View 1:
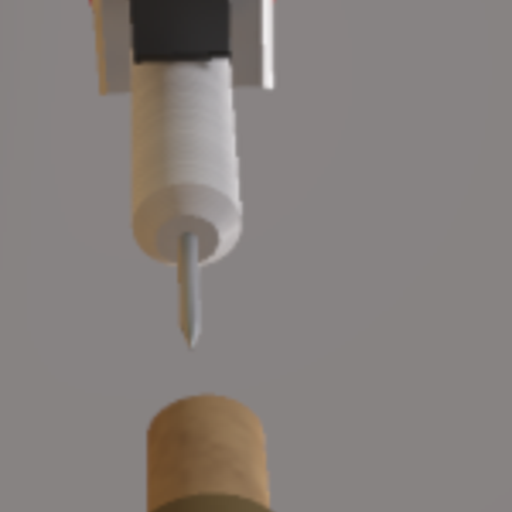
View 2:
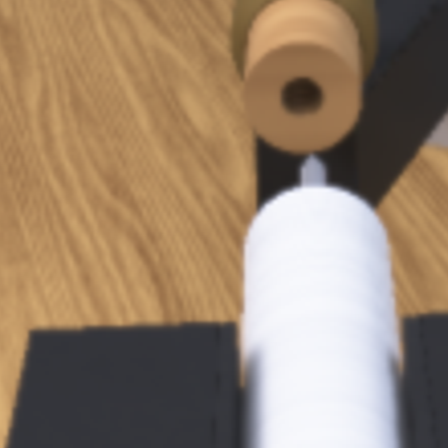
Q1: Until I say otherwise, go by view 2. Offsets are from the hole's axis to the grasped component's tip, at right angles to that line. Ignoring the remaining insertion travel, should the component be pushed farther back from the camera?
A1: No.
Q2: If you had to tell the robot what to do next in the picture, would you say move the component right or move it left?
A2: I'd say move it left.
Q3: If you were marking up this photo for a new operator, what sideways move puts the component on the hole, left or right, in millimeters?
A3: Left, 0.9 mm
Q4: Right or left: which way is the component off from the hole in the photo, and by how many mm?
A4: Right, 0.9 mm
